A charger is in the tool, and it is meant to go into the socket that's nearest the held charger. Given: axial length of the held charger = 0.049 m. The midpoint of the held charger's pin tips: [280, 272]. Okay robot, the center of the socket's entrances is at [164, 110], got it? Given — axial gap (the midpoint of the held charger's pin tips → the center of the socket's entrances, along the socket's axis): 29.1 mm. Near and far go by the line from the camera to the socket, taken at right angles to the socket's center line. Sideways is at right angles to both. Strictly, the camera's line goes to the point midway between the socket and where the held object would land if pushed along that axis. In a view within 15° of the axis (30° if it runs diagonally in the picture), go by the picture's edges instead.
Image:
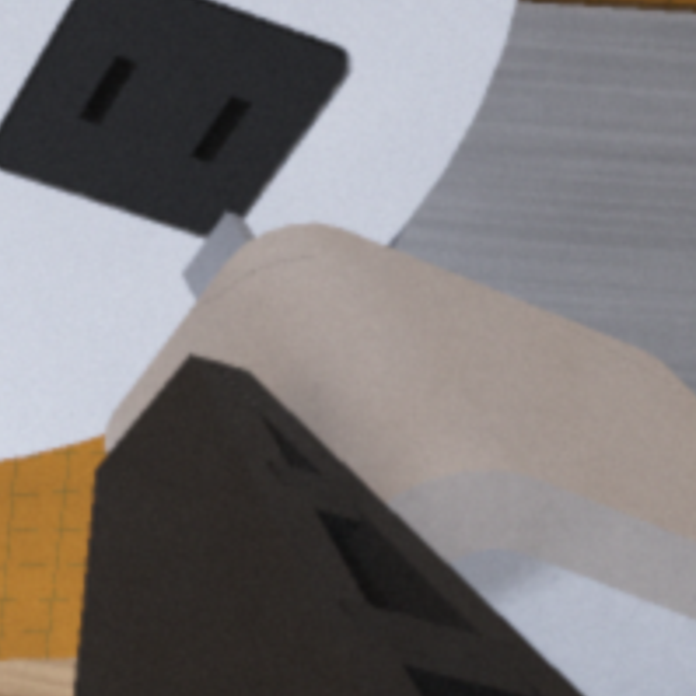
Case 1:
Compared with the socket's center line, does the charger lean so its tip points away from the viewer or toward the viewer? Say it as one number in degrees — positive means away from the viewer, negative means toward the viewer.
5

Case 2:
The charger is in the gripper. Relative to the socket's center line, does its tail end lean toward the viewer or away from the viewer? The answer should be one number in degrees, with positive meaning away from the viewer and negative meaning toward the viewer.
-5

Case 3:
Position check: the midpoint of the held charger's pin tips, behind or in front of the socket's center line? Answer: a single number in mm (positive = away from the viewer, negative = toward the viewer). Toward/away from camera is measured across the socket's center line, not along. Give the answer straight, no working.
0.7

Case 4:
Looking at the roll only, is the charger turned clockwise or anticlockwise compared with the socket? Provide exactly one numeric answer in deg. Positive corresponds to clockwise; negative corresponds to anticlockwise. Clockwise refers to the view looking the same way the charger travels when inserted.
2

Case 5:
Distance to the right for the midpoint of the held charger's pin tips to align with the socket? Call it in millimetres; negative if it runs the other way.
-0.3

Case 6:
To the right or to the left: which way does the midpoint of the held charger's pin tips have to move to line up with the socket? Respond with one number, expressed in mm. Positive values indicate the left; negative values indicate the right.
0.3

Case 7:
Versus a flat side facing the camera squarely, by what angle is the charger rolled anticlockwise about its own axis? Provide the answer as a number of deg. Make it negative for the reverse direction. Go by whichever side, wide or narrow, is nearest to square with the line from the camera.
30
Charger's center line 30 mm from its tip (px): [433, 509]
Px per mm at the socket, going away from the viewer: 8.5
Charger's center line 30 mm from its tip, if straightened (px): [458, 529]
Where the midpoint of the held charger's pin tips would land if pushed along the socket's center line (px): [170, 113]
